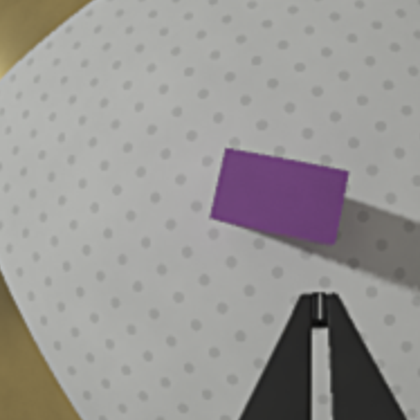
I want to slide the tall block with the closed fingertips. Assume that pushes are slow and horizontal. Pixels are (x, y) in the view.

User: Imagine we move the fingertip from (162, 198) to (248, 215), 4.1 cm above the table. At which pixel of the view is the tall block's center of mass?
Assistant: (285, 204)

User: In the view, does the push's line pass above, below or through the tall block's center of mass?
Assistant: Below it

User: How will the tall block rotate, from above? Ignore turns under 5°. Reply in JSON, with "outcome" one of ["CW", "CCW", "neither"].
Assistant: {"outcome": "CCW"}
